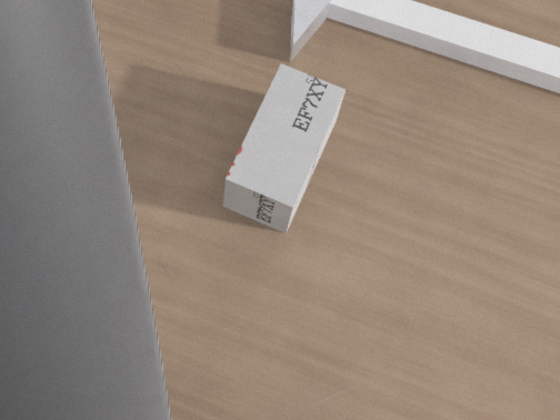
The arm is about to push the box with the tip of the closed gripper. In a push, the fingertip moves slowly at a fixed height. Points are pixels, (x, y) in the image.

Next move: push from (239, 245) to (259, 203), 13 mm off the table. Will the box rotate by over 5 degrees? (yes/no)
no

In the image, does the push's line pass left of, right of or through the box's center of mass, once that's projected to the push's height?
Through it

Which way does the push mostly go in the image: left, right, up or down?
up
